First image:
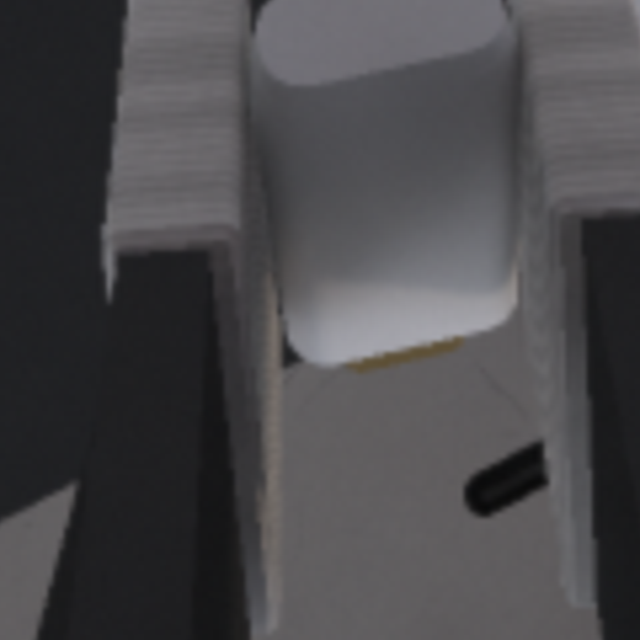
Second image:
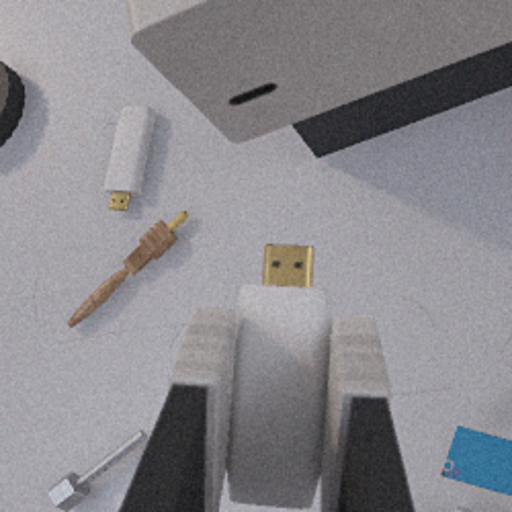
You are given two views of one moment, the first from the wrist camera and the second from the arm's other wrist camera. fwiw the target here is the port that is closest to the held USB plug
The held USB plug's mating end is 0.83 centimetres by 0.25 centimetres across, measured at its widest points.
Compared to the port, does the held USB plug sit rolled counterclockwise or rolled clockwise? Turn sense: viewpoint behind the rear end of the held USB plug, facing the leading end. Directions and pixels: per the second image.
clockwise
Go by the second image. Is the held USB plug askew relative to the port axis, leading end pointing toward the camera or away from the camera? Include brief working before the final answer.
If it were straight, the held USB plug would be seen about 72° from end-on
It's seen about 82° from end-on
Its rear end leans 82 - 72 = 10° away from the camera, so its leading end points toward the camera
So: toward
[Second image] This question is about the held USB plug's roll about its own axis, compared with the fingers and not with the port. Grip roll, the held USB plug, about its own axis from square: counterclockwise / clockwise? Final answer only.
counterclockwise
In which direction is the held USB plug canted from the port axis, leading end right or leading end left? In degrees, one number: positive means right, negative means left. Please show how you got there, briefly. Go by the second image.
Leading end at [289, 245]
30 mm back along its center line: [276, 429]
If it were straight, that would be at [335, 425]
The difference has a component of 59.7 px left
At about 6.43 px/mm, that's 59.7 / 6.43 = 9.3 mm
Its rear end leans asin(9.3 / 30) = 18° that way, so its leading end points right
So: 18
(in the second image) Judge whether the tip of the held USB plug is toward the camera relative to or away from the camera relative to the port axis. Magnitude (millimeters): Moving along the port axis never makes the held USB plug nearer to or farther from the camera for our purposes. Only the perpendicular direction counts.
away, 4.4 mm
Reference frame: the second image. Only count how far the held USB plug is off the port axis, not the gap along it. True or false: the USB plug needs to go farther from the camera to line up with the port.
False
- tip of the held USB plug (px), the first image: [403, 345]
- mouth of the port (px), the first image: [518, 475]
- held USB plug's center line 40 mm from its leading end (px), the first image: [381, 40]
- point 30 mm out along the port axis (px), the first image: [392, 406]
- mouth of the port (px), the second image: [252, 94]
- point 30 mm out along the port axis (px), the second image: [295, 255]
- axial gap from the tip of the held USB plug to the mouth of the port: 26.7 mm
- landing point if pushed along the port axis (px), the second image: [253, 107]
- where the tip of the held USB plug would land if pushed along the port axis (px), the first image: [513, 413]
